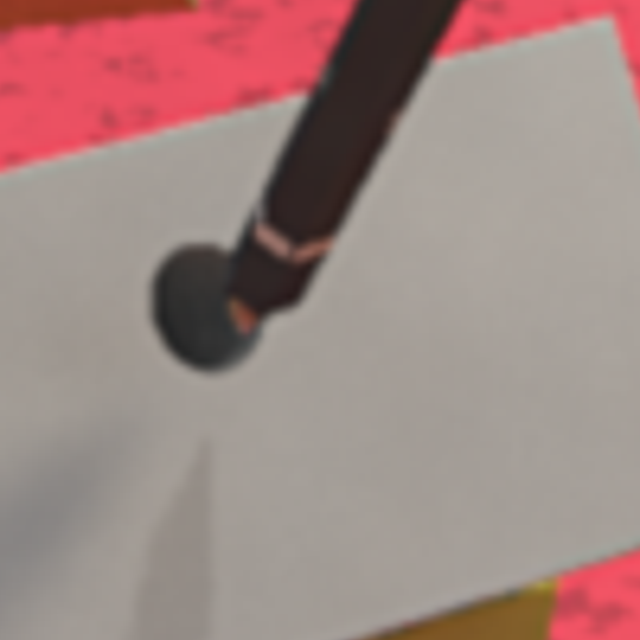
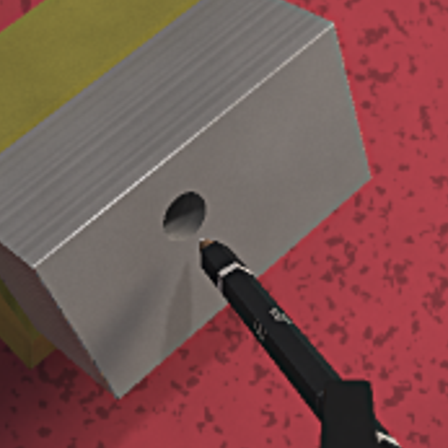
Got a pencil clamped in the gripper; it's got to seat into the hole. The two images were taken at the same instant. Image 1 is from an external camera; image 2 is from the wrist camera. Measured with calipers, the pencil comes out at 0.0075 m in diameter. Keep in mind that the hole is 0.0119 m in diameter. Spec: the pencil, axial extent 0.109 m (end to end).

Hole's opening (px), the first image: [207, 307]
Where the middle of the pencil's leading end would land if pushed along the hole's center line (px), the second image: [184, 228]
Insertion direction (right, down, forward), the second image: [-0.67, -0.50, 0.54]
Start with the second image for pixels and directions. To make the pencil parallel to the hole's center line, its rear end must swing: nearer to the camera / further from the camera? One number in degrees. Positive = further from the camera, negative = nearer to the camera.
22
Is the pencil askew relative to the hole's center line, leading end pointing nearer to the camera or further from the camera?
Further
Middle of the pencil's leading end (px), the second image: [201, 239]
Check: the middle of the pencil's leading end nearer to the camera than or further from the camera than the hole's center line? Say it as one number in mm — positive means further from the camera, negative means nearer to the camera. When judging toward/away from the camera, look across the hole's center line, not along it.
2
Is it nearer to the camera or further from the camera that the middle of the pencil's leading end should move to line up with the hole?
Nearer
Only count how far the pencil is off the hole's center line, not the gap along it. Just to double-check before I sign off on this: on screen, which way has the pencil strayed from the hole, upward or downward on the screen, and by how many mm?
Downward, 2 mm
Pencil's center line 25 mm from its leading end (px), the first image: [300, 210]
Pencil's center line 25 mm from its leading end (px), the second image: [236, 283]
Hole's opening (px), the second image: [185, 216]
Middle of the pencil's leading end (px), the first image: [240, 326]
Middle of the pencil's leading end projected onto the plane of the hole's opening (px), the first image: [203, 339]
